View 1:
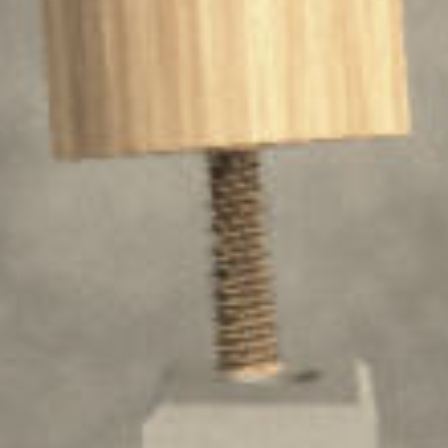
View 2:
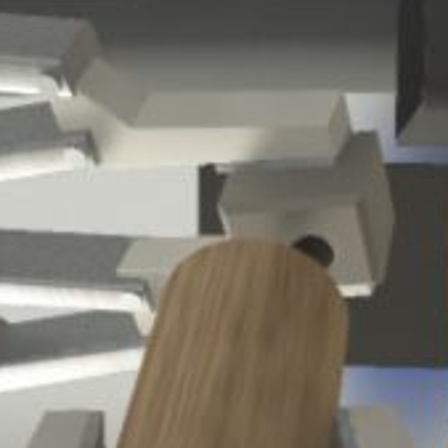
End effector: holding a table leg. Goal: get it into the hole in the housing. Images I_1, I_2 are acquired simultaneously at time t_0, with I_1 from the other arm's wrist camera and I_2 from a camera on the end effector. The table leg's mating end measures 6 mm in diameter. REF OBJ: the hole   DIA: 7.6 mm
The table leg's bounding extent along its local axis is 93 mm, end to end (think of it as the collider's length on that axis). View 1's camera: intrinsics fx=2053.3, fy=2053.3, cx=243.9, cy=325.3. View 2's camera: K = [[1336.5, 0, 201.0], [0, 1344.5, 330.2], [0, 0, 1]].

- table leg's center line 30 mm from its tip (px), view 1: (221, 20)
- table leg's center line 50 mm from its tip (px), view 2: (227, 446)
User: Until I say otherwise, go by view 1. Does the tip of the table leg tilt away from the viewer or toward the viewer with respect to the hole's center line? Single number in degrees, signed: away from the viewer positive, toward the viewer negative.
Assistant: -5
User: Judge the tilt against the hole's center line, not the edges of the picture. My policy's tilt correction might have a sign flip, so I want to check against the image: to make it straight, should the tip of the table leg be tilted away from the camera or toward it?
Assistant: The tip should be tilted away from the camera.
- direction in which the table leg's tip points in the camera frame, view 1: [0.08, 0.99, 0.08]
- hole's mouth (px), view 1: (276, 375)
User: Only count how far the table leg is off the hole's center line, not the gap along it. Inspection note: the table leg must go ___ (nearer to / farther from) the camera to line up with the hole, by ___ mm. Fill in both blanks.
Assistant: Farther from, 7.3 mm
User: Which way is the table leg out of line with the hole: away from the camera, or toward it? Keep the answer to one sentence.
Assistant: It is out of line toward the camera.
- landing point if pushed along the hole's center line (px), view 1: (248, 391)
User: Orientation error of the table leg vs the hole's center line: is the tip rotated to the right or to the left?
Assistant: right
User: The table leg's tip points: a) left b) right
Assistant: b
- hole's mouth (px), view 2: (312, 253)
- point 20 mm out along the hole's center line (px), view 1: (275, 151)
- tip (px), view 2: (267, 252)
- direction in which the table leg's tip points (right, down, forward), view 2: [0.15, -0.59, 0.79]
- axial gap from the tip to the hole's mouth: 1.7 mm
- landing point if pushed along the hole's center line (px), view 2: (268, 246)
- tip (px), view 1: (248, 371)
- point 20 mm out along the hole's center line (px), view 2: (293, 331)
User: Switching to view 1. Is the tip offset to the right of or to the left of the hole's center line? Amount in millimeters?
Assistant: left, 2.4 mm
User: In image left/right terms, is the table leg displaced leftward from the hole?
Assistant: Yes
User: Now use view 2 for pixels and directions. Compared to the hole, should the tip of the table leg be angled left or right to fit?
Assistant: Right.
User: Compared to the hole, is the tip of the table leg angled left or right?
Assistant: Left.
